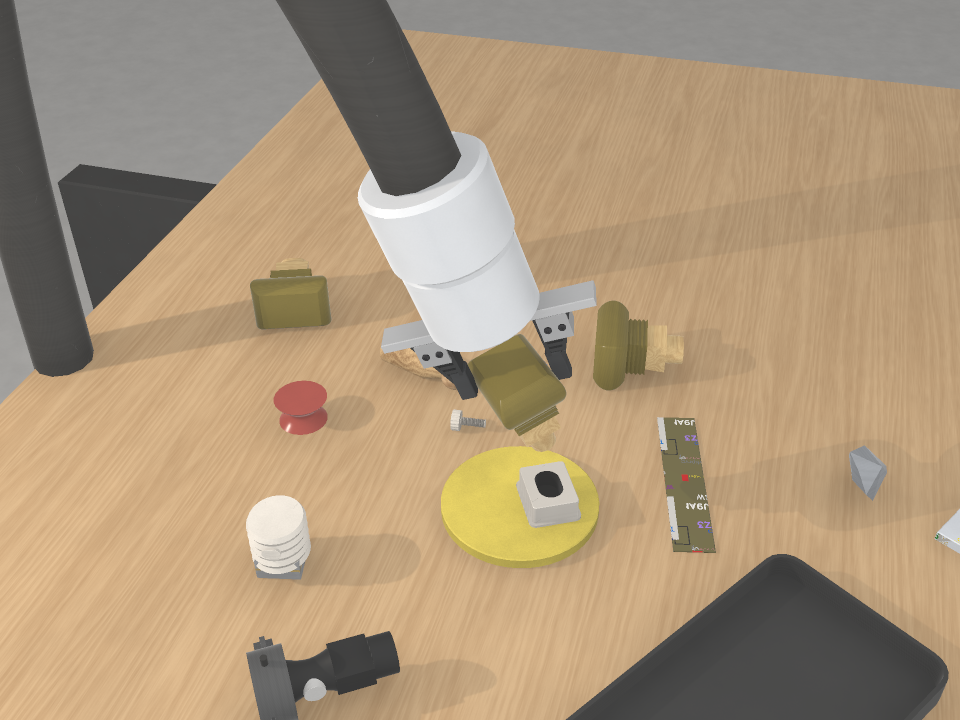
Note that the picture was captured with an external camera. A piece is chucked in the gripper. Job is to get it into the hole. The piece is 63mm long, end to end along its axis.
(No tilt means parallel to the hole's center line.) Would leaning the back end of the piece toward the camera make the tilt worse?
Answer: Yes
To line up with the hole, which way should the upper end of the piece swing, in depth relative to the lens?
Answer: Away from the lens
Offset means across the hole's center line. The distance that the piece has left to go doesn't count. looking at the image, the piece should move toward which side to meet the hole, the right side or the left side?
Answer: the right side
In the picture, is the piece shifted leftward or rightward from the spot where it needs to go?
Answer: It's shifted leftward.
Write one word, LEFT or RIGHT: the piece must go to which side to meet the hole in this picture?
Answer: RIGHT
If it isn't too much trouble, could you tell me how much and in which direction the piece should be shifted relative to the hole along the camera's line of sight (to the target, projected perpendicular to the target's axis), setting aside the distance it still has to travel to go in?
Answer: 5.6 mm toward the camera
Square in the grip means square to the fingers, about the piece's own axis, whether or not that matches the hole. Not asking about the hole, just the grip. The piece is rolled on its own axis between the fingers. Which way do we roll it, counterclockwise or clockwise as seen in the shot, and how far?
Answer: Clockwise, 26°
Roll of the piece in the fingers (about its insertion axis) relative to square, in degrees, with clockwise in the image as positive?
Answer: -26°
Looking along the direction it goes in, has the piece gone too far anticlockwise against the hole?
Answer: Yes
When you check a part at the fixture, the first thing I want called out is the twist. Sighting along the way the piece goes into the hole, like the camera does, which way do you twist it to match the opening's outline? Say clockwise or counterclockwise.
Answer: clockwise
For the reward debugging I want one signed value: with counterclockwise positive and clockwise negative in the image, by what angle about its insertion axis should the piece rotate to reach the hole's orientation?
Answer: -10°
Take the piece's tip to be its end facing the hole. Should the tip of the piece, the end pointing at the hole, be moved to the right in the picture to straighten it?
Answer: No
